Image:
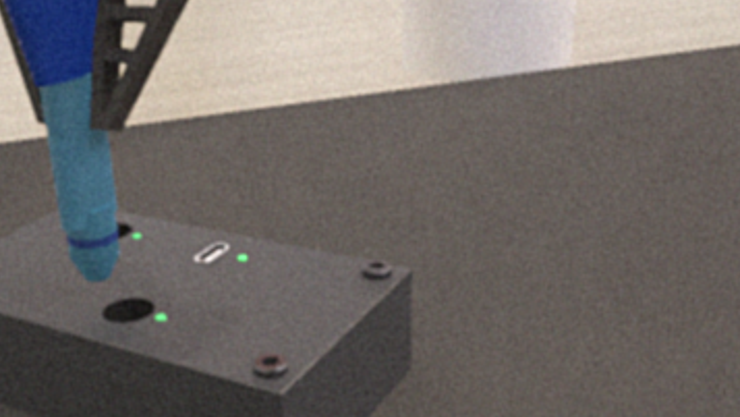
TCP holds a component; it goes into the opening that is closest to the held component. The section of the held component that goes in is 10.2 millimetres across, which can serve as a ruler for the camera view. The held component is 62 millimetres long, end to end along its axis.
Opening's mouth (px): (128, 310)
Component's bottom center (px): (97, 276)
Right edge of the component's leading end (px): (110, 274)
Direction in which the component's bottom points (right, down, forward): [0.05, 0.86, 0.51]
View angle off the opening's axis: 63 degrees
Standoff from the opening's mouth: 5.7 mm
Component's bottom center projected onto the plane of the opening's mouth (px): (101, 300)

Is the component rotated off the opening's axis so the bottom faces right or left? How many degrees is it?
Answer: 1 degree left

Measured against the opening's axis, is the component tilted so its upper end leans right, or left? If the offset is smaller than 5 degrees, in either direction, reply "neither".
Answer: neither

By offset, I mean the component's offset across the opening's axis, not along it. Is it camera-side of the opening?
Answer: No.

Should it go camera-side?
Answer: Yes.

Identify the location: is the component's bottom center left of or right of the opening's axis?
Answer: Left
